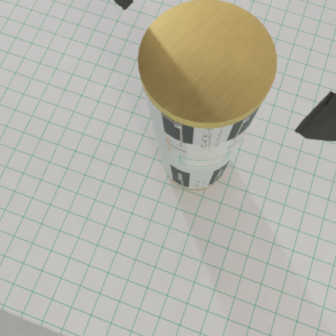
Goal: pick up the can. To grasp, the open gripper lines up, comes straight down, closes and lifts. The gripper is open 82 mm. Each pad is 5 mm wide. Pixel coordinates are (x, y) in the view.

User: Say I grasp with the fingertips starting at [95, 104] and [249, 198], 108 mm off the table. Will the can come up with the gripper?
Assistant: No.
